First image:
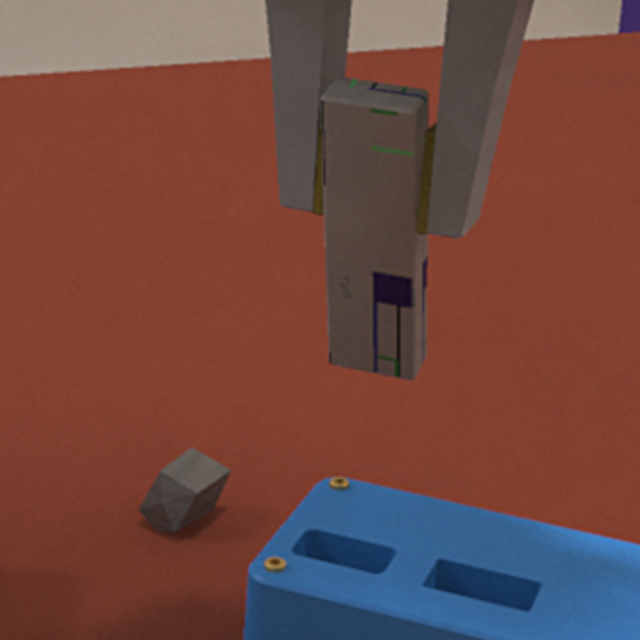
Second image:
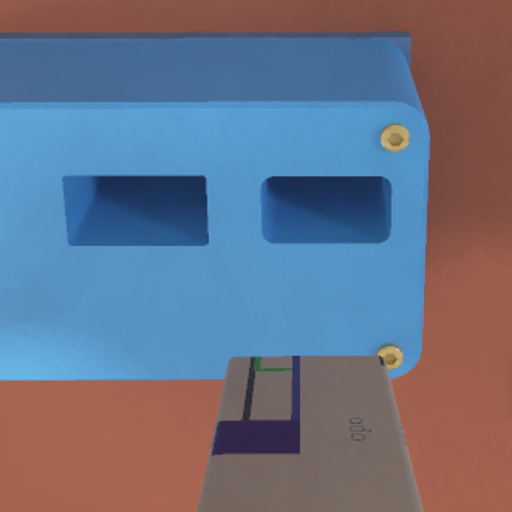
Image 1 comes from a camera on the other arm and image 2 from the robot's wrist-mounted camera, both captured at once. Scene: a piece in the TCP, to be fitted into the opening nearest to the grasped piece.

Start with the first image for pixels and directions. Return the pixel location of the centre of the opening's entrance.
[344, 551]
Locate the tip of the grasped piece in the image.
[377, 361]
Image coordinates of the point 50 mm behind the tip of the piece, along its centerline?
[375, 144]
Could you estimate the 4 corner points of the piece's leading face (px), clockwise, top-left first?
[345, 342], [423, 357], [411, 380], [331, 364]
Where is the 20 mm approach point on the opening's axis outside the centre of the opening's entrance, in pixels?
[351, 465]
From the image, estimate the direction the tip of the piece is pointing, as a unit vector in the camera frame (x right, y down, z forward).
[0.01, 0.85, 0.53]
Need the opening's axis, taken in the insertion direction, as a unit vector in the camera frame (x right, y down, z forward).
[-0.09, 0.95, 0.31]
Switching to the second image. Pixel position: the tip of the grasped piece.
[307, 394]
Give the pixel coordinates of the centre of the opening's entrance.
[326, 210]
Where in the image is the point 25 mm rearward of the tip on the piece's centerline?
[309, 505]
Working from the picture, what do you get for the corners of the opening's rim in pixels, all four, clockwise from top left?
[260, 176], [392, 175], [390, 243], [261, 244]
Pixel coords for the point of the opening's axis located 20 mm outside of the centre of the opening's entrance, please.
[328, 275]
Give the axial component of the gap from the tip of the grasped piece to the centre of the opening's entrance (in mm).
43 mm
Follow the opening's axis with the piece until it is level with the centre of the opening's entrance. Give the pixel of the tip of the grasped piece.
[307, 222]
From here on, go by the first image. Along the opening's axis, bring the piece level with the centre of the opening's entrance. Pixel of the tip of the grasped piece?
[360, 549]
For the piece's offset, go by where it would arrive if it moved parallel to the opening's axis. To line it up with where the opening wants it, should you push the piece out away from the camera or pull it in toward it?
Pull in
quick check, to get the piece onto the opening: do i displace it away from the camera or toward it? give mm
toward the camera, 1 mm
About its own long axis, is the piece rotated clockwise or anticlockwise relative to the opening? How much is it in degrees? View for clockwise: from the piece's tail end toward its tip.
0°
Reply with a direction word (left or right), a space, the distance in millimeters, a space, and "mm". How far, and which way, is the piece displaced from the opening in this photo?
right 3 mm
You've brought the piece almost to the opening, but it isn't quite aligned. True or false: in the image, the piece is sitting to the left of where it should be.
False
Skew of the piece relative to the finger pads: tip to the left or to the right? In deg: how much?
right, 1°
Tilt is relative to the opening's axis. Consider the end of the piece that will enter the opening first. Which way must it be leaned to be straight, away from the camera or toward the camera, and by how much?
Toward the camera, 14°
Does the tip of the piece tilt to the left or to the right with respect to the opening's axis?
right
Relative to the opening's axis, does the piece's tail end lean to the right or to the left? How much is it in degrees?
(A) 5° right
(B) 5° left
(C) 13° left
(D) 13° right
B
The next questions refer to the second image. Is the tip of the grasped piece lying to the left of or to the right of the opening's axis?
left
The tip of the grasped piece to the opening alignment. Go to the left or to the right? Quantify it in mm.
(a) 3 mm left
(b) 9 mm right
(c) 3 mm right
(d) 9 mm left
c
